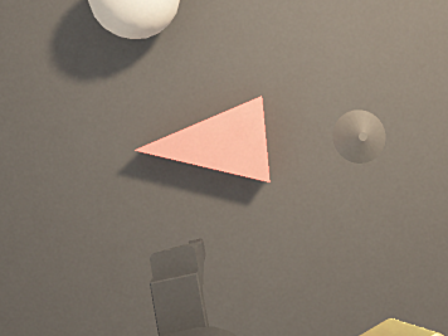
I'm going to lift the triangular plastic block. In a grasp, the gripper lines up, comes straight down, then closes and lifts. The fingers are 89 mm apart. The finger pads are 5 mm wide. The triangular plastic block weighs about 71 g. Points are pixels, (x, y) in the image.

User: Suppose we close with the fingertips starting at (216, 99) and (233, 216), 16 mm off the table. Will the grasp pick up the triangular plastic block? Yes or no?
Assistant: Yes
